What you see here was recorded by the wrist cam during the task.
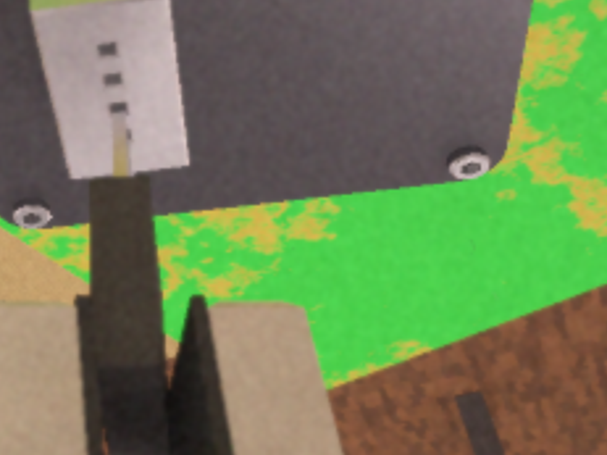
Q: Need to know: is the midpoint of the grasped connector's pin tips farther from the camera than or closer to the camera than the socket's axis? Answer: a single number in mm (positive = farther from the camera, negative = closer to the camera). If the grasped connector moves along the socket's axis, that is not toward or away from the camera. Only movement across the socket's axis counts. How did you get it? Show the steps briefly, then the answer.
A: Tip at (125, 160), socket at (115, 95)
Gap along the axis ≈ 5.3 mm
Pushed straight in, it lands at (120, 123)
Its miss has a component of 28.4 px farther from the camera
Scale that way ≈ 5.54 px/mm
Offset = 28.4 / 5.54 = 5.1 mm
Answer: 5.1
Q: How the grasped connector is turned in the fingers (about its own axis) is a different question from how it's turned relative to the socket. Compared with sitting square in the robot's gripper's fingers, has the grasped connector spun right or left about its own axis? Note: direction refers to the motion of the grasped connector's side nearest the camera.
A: Left
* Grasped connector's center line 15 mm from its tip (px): (129, 278)
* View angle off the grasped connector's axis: 53 degrees
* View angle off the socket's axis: 50 degrees
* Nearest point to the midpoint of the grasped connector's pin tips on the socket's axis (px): (119, 131)
